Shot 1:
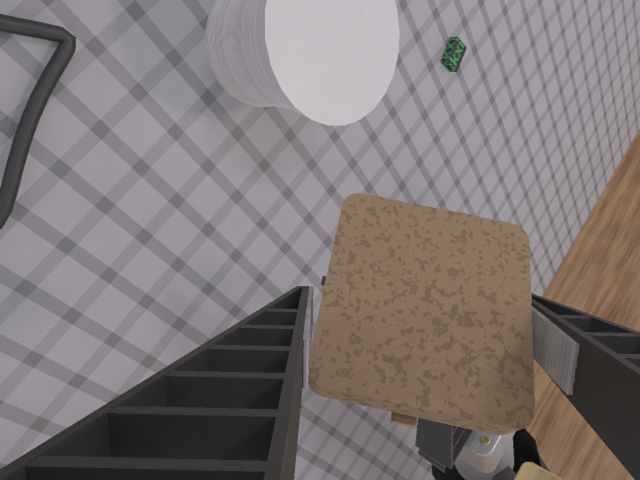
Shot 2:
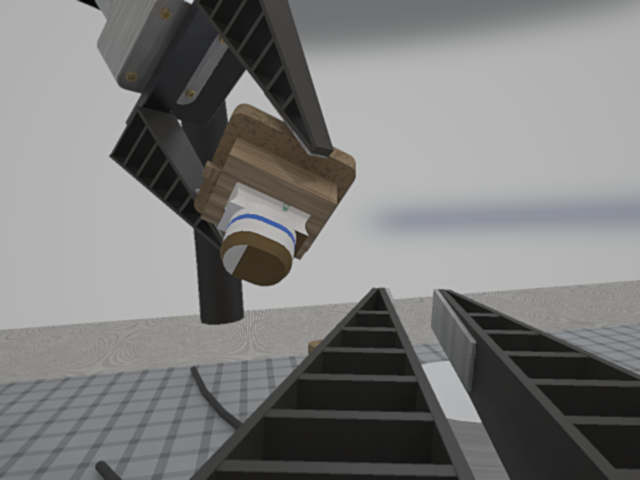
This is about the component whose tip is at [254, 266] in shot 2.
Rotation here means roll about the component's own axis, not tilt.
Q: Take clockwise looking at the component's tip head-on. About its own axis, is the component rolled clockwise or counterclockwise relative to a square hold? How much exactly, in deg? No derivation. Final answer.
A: Counterclockwise, 10 degrees
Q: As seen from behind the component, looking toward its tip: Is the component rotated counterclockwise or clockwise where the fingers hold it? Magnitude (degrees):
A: Clockwise, 10 degrees
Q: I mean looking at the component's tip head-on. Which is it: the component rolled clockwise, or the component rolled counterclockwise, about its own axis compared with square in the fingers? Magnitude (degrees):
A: Counterclockwise, 10 degrees
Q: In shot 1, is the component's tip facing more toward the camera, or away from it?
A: Away
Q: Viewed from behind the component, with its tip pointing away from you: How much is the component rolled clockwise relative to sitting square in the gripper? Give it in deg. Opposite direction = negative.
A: 10
